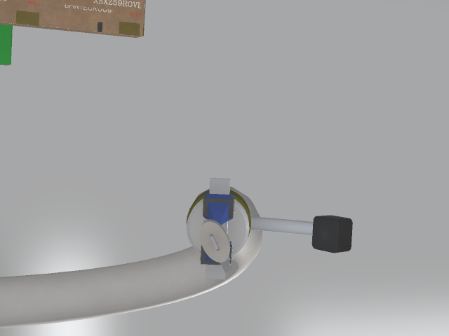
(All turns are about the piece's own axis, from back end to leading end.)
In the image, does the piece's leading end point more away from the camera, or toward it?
toward
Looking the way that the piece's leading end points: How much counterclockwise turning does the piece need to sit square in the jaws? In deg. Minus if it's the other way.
+27.9
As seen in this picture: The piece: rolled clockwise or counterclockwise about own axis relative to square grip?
counterclockwise
